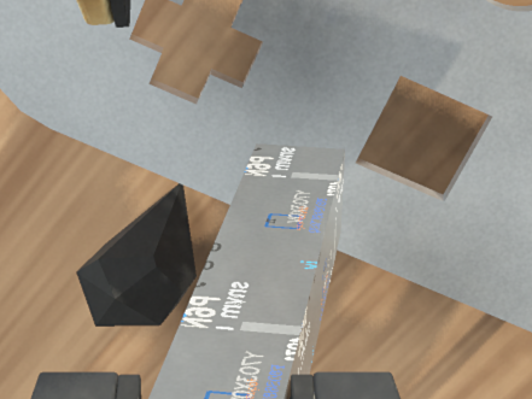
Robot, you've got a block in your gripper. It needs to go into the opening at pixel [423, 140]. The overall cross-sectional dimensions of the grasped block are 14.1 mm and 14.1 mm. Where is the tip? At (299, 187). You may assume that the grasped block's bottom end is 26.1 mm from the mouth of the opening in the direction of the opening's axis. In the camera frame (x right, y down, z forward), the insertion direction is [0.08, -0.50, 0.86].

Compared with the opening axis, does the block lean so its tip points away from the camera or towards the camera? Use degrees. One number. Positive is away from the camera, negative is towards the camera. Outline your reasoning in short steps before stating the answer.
If it were straight, the block would be seen about 24° from end-on
It's seen about 22° from end-on
Its rear end leans 24 - 22 = 2° towards the camera, so its tip points away from the camera
So: 2
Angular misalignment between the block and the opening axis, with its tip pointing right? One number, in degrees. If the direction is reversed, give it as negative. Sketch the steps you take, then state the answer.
Tip at (299, 187)
50 mm back along its center line: (255, 327)
If it were straight, that would be at (289, 344)
The difference has a component of 33.0 px left
At about 7.81 px/mm, that's 33.0 / 7.81 = 4.2 mm
Its rear end leans asin(4.2 / 50) = 5° that way, so its tip points right
So: 5
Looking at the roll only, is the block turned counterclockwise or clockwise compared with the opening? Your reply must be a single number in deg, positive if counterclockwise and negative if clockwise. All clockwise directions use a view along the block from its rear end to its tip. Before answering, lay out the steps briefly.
Across its tip, its midline runs from (255, 184) to (343, 190)
Matched to the opening, that would run from (259, 169) to (338, 206)
So it's rolled about 23° counterclockwise
So: 23
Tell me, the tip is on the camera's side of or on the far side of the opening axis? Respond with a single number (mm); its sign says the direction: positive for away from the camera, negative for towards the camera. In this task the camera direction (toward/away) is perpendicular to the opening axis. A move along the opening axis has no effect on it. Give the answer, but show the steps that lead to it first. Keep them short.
Tip at (299, 187), opening at (423, 140)
Gap along the axis ≈ 26.1 mm
Pushed straight in, it lands at (302, 128)
Its miss has a component of 19.1 px towards the camera
Scale that way ≈ 5.34 px/mm
Offset = 19.1 / 5.34 = 3.6 mm
So: -3.6
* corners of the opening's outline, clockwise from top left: (400, 75), (492, 116), (444, 201), (354, 163)
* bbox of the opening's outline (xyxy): [354, 75, 492, 201]
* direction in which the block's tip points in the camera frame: [0.17, -0.46, 0.87]
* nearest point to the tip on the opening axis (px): (432, 200)
